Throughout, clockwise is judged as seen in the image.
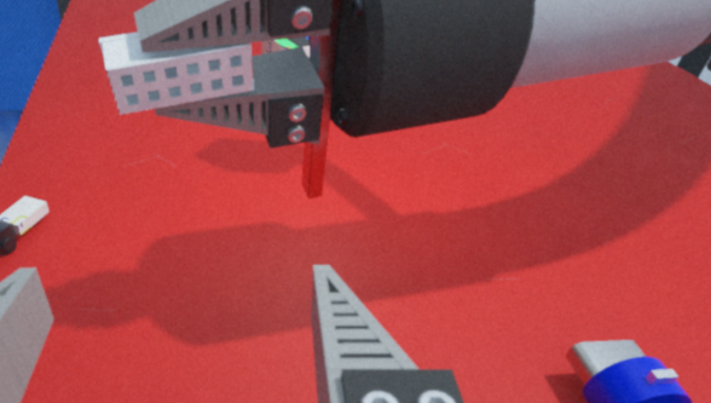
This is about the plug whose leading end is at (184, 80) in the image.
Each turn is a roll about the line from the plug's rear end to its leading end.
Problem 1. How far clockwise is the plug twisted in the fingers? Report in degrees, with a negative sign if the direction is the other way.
-2
